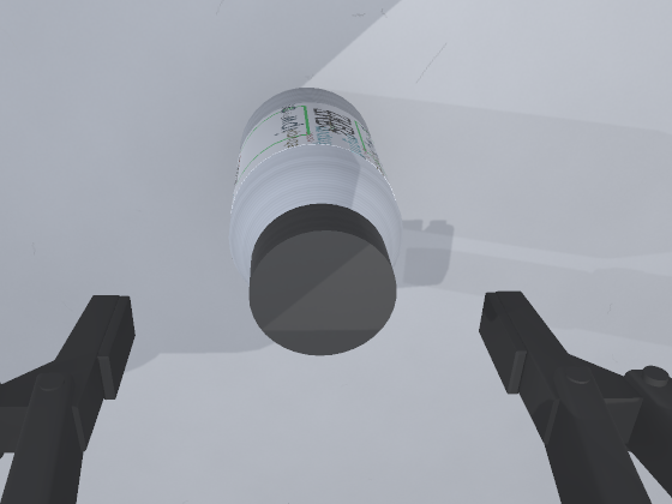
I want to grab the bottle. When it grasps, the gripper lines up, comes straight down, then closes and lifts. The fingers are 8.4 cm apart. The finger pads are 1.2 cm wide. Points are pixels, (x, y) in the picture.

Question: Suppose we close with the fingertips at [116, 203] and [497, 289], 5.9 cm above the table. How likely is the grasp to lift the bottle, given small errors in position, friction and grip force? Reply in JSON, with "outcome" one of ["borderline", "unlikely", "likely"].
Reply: {"outcome": "likely"}
